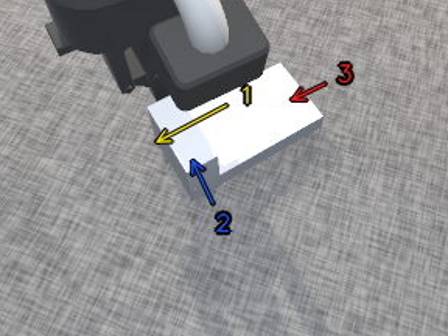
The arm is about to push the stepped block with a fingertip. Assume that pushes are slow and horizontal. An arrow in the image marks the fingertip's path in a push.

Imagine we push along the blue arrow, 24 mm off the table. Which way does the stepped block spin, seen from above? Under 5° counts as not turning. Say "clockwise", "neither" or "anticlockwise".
clockwise
